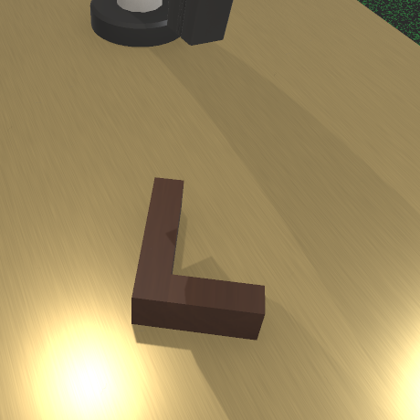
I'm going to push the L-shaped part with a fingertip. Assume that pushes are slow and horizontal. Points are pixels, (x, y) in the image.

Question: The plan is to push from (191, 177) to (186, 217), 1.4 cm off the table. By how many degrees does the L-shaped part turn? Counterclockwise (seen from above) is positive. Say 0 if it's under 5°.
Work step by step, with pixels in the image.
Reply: In the image, it goes mostly down.
The center of mass is at (177, 267).
The push's line passes through the center of mass.
Pushing down, through the center of mass, slides it with almost no turn.
Answer: 0
